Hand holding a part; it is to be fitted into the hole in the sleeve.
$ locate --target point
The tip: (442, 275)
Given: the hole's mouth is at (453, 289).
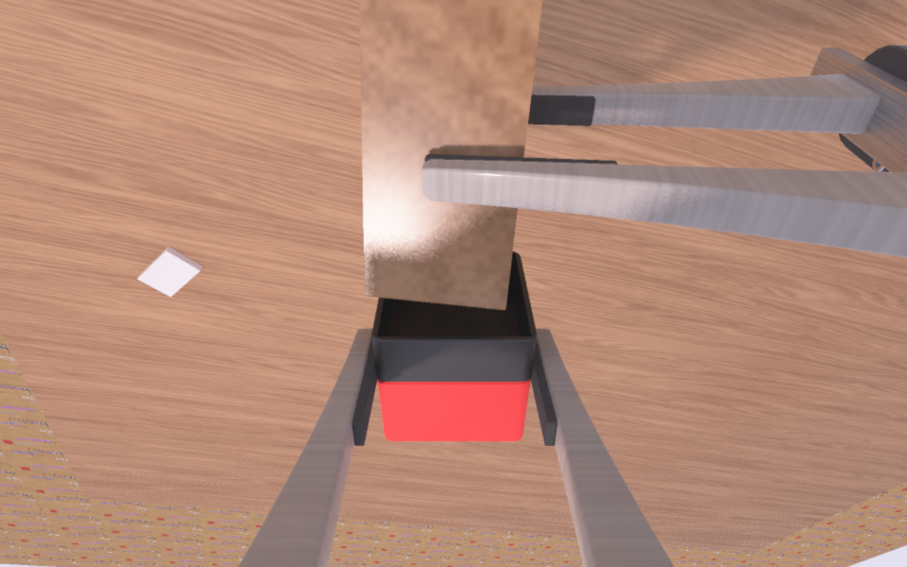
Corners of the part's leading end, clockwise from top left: (395, 247), (504, 257), (503, 310), (367, 296)
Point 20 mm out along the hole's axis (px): (454, 229)
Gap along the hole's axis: 5.1 mm
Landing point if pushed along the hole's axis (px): (443, 289)
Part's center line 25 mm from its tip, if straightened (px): (442, 194)

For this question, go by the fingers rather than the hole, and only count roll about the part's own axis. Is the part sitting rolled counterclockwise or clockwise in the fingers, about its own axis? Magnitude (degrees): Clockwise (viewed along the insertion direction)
0°

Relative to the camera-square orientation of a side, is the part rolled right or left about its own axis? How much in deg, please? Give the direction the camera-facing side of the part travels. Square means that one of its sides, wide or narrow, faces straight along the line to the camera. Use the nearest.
6° left

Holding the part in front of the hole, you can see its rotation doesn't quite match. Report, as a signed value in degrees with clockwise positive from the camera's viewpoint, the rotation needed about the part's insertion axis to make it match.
-6 degrees

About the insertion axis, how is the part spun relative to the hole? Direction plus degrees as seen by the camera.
CW 6°

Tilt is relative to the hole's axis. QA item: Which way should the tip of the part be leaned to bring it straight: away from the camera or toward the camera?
The tip should be leaned 11° away from the camera.

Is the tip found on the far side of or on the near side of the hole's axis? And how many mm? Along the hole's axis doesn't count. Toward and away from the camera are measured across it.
0.3 mm to the far side
